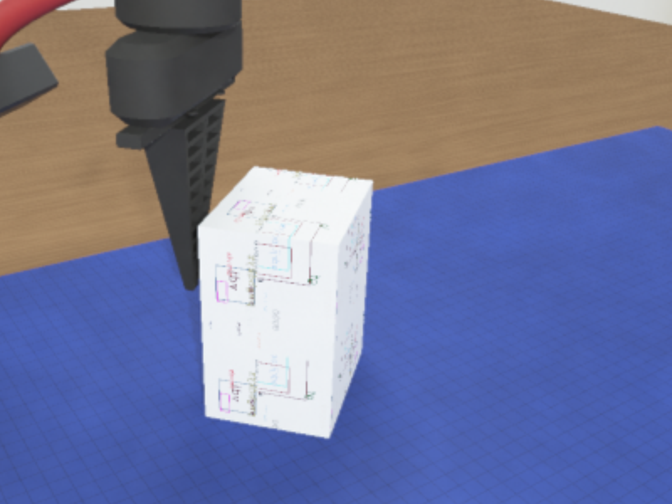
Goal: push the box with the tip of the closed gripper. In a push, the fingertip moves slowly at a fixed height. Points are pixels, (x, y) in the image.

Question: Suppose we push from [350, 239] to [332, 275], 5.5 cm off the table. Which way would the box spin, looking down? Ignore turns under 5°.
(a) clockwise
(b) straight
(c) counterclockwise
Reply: a
